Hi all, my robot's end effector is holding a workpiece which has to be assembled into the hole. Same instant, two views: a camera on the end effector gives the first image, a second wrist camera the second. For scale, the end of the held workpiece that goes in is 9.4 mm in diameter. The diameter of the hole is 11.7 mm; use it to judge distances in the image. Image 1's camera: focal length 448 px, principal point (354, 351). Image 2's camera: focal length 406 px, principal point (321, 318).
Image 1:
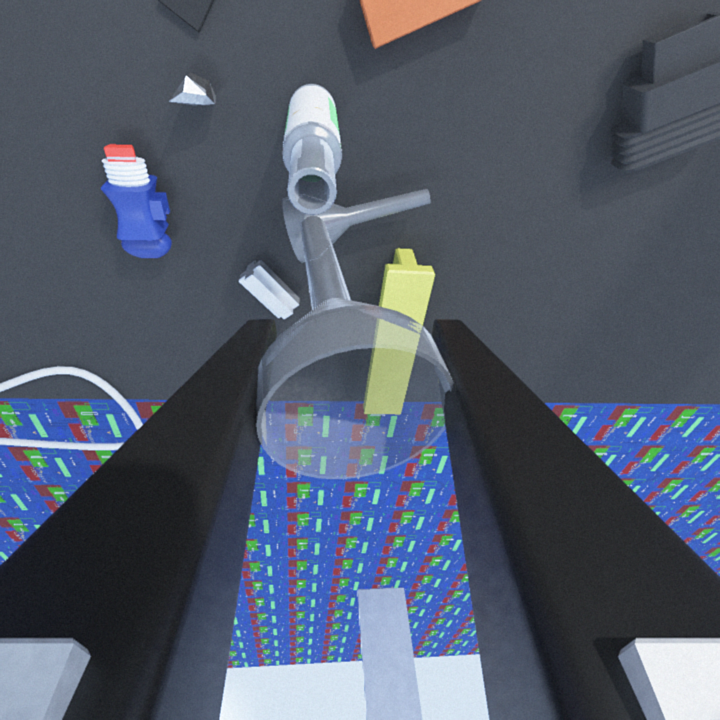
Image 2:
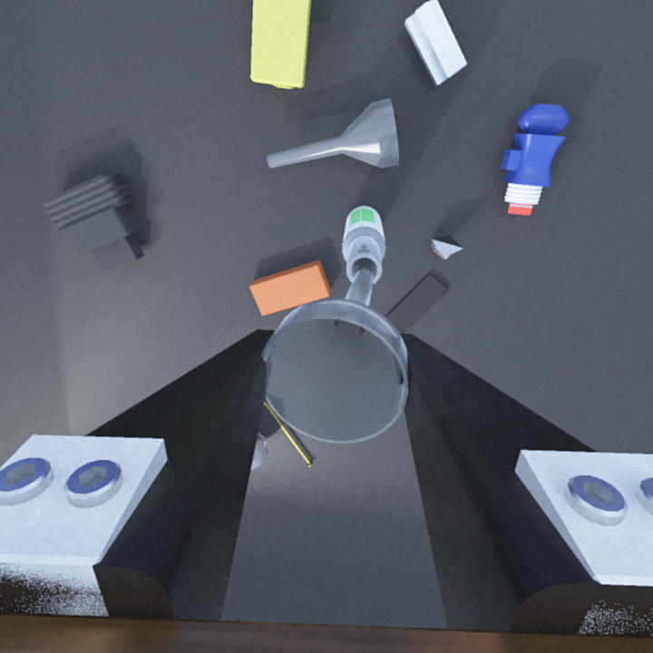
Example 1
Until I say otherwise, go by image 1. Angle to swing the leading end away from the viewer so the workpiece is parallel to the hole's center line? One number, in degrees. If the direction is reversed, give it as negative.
-1
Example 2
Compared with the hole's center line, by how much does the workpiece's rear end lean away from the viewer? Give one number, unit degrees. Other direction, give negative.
-1
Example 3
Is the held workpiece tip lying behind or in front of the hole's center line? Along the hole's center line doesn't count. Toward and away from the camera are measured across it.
behind
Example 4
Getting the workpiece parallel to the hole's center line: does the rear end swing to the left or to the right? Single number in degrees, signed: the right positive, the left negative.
-6
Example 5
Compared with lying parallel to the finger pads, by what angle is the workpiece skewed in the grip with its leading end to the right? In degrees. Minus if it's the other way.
-10
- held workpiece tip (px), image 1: (313, 227)
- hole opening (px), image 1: (312, 192)
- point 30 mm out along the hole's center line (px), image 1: (311, 235)
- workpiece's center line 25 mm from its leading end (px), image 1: (323, 271)
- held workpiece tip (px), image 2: (364, 278)
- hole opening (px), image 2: (364, 270)
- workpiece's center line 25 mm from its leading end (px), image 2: (356, 302)
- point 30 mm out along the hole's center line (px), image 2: (364, 295)
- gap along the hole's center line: 19.3 mm
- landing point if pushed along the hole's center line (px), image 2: (364, 264)
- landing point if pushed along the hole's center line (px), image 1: (313, 200)
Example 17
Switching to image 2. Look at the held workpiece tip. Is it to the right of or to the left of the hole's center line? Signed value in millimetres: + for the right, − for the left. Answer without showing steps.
0.1
